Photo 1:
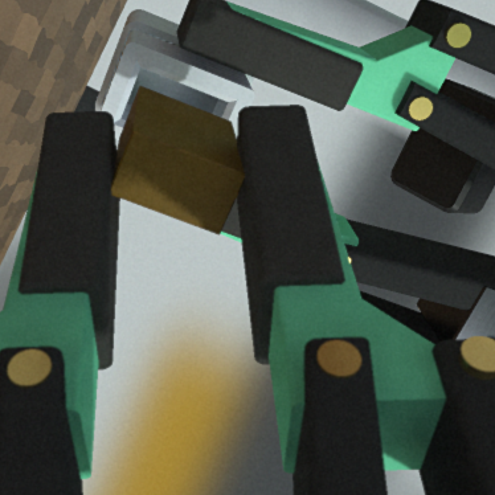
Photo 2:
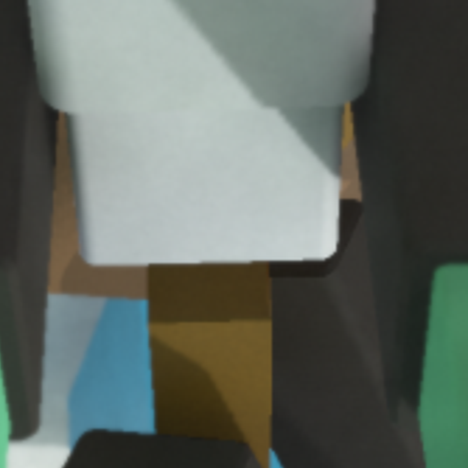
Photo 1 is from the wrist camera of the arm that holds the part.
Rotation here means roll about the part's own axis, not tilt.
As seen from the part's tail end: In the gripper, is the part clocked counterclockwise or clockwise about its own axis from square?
clockwise
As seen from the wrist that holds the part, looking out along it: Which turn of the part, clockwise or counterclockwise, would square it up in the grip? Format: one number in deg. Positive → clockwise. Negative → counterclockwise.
-23.7
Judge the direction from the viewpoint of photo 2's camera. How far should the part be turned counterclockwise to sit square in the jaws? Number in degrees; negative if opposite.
-23.7
